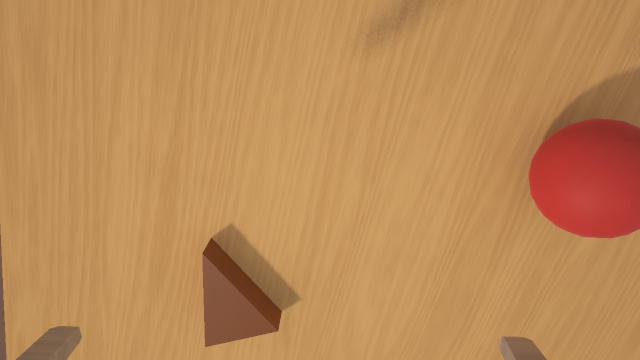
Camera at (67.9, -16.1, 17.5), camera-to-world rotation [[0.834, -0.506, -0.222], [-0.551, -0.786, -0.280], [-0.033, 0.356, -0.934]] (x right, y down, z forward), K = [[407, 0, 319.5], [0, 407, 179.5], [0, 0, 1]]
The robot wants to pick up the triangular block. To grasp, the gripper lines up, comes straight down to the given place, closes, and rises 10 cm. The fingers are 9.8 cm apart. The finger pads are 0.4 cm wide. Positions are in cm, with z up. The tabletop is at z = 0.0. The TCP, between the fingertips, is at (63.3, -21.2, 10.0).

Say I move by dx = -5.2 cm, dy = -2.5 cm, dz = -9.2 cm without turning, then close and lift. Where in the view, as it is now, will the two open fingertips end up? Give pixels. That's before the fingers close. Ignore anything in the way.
(151, 278) and (350, 282)

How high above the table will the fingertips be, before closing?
0.8 cm

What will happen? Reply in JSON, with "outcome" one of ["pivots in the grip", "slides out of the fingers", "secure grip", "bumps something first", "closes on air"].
{"outcome": "secure grip"}

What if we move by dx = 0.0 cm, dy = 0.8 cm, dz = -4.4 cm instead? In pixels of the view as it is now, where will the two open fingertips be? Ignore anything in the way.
(140, 221) and (438, 226)

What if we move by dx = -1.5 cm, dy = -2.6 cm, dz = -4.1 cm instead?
(169, 318) and (447, 324)

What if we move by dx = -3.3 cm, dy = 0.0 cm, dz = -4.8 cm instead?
(93, 278) and (363, 283)

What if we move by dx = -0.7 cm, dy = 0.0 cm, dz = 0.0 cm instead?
(59, 344) and (472, 354)
